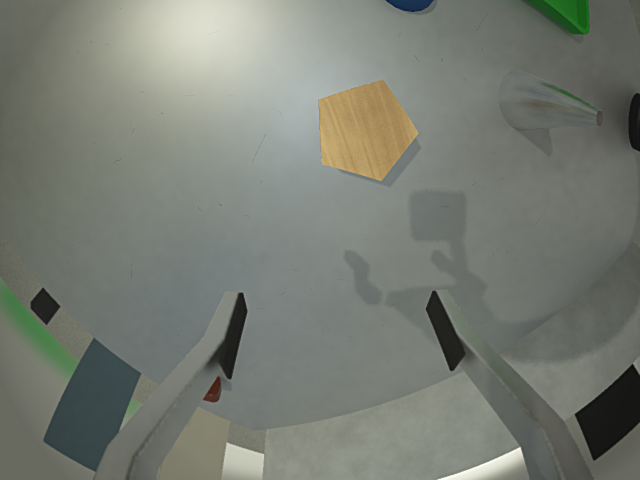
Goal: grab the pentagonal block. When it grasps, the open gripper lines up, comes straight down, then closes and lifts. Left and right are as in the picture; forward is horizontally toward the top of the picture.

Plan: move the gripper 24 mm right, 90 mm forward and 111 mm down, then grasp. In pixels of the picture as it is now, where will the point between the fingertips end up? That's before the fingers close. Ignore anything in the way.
[364, 73]

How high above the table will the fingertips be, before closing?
11 mm

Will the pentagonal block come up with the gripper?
No

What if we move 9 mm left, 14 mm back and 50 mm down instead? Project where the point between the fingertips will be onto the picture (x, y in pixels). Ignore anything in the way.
[316, 258]

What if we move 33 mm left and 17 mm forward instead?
[246, 269]

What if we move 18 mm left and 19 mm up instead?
[288, 344]

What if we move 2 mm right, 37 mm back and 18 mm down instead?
[337, 326]
